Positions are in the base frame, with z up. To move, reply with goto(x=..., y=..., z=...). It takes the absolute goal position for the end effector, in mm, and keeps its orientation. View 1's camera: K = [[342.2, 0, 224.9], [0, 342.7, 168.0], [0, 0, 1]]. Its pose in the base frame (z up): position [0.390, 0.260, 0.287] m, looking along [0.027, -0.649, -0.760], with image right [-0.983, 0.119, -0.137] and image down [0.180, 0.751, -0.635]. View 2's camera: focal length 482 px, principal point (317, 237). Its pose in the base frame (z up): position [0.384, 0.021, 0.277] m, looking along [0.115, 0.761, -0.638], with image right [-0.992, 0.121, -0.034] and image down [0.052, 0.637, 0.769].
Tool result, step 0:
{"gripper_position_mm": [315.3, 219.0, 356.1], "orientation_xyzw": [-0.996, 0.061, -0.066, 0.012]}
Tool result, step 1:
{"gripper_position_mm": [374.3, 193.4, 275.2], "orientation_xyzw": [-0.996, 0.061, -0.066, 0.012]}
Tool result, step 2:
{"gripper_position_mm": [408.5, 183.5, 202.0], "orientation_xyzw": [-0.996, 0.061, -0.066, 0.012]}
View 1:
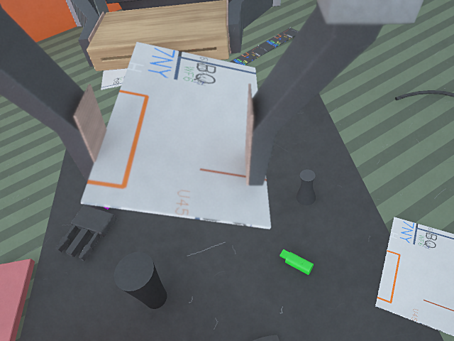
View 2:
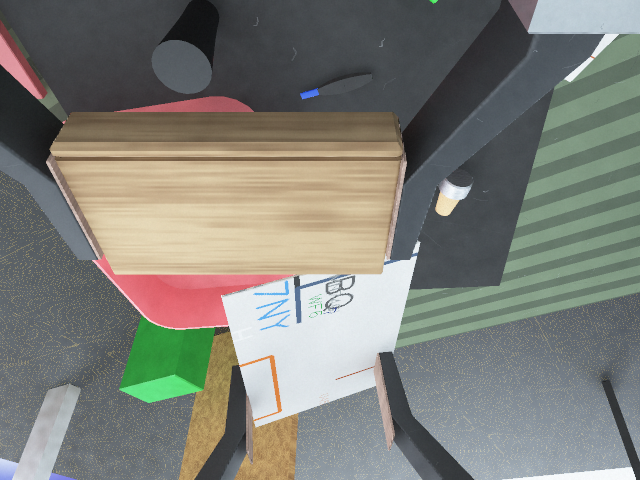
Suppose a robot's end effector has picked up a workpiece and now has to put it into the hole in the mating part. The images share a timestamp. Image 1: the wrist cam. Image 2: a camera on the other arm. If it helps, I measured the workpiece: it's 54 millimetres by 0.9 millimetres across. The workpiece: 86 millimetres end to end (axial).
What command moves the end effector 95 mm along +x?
goto(x=503.5, y=183.5, z=202.0)

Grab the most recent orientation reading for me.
[-0.996, 0.061, -0.066, 0.012]

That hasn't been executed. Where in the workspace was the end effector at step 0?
[315.3, 219.0, 356.1]

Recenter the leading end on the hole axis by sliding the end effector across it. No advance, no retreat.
goto(x=427.1, y=181.2, z=202.7)
